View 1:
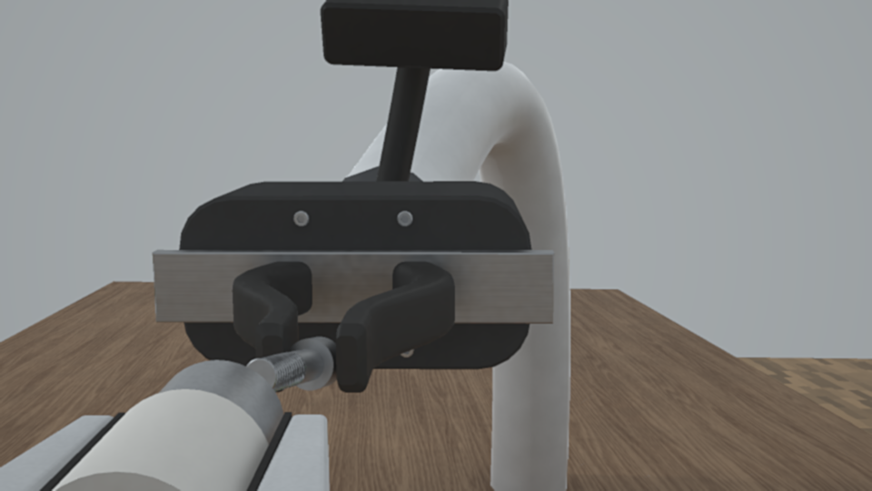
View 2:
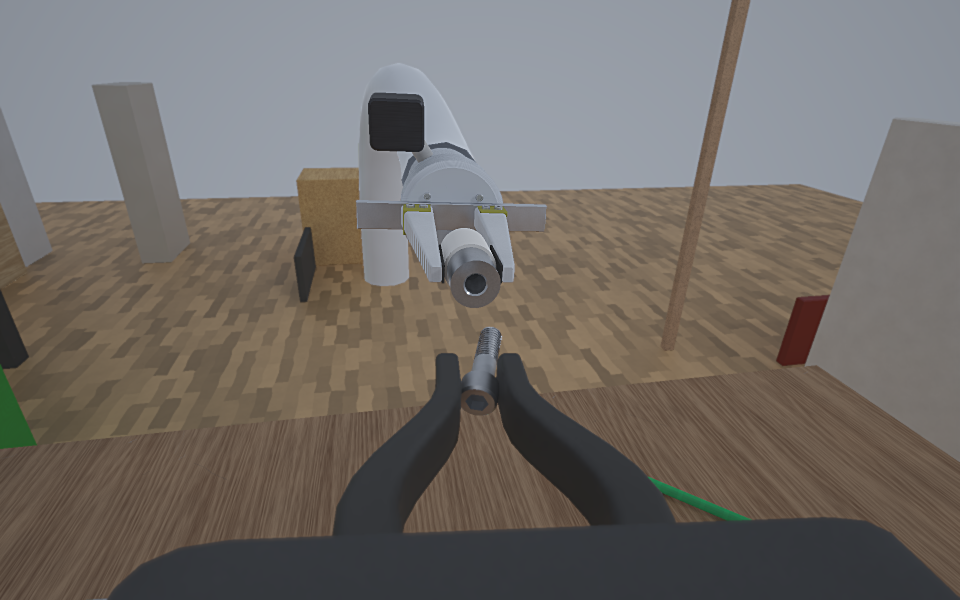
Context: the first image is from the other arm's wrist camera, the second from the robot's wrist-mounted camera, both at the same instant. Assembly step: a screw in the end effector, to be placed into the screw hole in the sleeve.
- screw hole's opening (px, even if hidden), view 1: (219, 423)
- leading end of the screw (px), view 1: (259, 376)
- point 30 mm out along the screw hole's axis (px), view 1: (253, 370)
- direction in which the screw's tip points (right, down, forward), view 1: [-0.26, -0.03, -0.97]
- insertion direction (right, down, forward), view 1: [0.01, 0.16, -0.99]
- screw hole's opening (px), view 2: (475, 284)
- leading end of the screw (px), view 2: (491, 335)
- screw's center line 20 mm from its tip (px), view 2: (483, 371)
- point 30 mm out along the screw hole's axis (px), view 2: (485, 312)
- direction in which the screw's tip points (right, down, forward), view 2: [0.14, -0.53, 0.83]
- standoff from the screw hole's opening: 39.7 mm
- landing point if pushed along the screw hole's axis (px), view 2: (476, 294)
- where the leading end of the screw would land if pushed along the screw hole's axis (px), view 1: (216, 448)

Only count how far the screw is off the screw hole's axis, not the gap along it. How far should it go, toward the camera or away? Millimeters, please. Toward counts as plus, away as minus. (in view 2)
+4.4 mm

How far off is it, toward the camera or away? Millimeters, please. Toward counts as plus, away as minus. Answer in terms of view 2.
-4.4 mm

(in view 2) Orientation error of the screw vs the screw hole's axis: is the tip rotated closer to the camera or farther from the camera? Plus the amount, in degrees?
5° closer

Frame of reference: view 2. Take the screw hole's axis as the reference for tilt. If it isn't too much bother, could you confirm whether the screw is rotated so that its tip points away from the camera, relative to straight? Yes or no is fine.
No

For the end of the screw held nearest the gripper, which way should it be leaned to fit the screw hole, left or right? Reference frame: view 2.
right

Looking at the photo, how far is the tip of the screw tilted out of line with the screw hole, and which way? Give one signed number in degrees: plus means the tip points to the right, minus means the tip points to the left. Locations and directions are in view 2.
18°

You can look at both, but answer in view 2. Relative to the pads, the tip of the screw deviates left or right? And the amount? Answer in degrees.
13° right

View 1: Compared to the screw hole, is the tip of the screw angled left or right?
Left.

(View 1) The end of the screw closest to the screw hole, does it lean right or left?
It leans left.
